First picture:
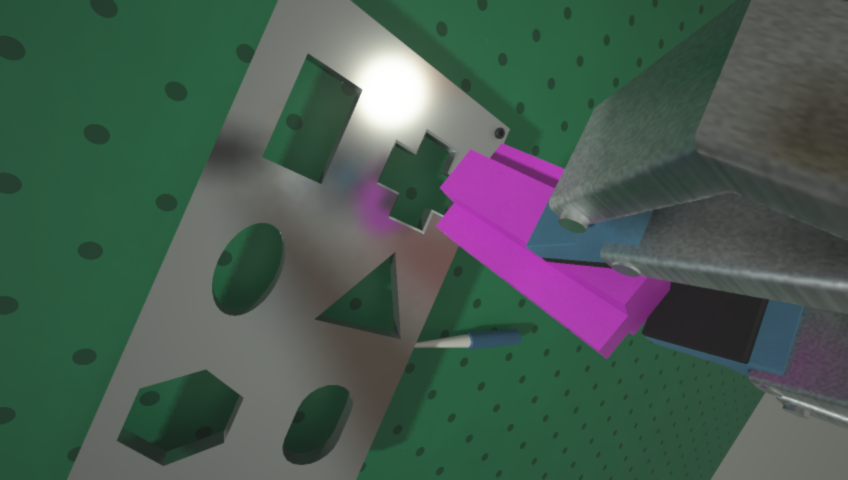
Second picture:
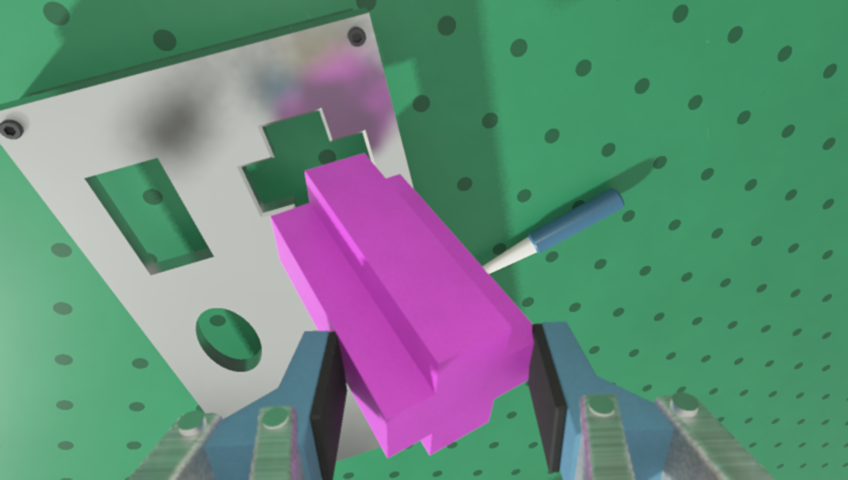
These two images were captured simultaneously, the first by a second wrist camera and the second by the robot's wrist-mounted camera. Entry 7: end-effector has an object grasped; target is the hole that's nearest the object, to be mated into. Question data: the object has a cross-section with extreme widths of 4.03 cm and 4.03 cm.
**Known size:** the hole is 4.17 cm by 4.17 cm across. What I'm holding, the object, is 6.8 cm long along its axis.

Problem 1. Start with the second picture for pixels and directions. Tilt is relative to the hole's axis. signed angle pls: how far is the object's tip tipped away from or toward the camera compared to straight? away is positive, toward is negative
-10°

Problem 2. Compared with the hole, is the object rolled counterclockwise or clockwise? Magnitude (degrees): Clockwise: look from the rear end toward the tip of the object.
10° clockwise

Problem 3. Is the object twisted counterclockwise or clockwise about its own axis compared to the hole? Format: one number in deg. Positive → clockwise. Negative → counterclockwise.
+10

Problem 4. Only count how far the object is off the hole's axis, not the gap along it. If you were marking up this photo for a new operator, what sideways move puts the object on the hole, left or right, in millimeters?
Left, 7.2 mm

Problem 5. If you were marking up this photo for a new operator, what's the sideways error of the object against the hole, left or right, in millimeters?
Right, 7.2 mm

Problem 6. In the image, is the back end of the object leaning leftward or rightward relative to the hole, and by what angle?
Rightward, 18°

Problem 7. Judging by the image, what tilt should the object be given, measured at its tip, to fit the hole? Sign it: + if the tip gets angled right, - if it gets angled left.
18°
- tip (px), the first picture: (477, 196)
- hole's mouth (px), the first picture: (425, 183)
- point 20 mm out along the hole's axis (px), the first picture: (448, 186)
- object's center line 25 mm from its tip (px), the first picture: (526, 224)
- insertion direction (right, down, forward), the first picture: [-0.49, -0.21, 0.85]
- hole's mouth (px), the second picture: (311, 175)
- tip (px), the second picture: (340, 216)
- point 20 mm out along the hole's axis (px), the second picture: (315, 205)
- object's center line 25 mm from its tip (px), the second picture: (378, 270)
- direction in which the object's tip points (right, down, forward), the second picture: [-0.52, -0.61, 0.60]
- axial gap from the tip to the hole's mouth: 30.9 mm
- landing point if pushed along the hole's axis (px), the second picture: (332, 168)
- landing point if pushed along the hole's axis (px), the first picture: (437, 189)

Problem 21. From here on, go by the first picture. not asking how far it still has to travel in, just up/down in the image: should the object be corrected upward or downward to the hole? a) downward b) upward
b

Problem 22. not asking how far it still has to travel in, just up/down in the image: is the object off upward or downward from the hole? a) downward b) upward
a
